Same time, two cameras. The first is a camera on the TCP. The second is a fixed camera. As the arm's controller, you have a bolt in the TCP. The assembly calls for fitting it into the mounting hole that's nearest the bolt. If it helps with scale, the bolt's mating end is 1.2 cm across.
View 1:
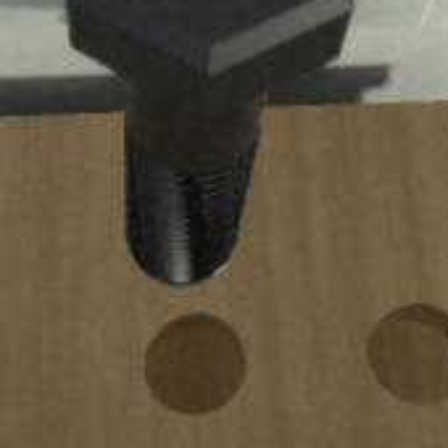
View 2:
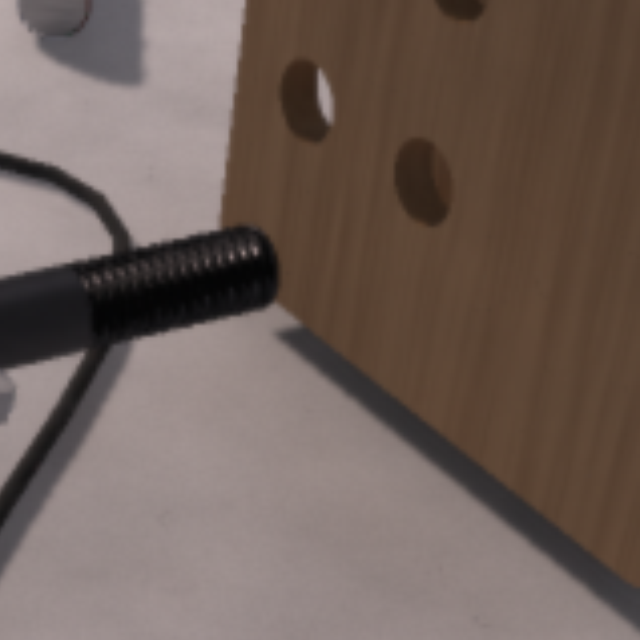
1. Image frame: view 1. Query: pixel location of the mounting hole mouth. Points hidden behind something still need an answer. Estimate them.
(194, 362)

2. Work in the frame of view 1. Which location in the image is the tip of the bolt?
(181, 234)

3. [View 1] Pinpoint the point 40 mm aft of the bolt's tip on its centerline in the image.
(199, 52)

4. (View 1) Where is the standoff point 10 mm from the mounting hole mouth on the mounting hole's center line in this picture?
(194, 338)

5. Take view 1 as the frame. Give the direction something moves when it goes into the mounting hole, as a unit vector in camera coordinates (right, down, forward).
[-0.01, 0.50, 0.87]

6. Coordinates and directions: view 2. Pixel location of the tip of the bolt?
(257, 265)

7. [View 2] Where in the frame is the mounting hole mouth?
(423, 182)

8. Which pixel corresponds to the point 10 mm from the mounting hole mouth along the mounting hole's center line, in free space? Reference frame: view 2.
(367, 196)

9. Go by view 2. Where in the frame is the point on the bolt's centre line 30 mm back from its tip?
(65, 309)

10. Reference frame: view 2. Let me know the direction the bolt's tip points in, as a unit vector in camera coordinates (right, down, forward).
[0.86, -0.25, 0.45]

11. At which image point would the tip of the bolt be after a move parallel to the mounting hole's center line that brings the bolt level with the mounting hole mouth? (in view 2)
(422, 222)

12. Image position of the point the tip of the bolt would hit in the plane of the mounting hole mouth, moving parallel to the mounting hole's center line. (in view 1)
(183, 317)

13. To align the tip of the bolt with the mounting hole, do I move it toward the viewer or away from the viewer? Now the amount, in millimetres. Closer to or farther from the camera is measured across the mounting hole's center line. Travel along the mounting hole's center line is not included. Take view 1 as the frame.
Toward, 5.6 mm

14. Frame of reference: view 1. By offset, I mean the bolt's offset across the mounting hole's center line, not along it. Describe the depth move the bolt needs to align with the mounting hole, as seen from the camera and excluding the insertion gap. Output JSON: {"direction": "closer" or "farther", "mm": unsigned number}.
{"direction": "closer", "mm": 5.6}

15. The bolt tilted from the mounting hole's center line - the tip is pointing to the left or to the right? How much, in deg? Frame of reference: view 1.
Left, 3°

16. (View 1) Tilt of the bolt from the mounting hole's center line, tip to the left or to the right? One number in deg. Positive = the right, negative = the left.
-3

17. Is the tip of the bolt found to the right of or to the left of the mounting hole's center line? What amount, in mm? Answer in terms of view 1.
Left, 1.3 mm

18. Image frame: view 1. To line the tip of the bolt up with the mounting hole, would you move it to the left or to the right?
Right

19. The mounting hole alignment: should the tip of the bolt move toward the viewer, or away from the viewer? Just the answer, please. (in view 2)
Toward

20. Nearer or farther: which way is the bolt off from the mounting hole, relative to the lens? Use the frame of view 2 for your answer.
Farther

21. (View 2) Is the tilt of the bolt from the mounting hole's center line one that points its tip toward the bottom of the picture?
Yes

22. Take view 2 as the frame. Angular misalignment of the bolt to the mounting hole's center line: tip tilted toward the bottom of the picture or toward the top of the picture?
Down
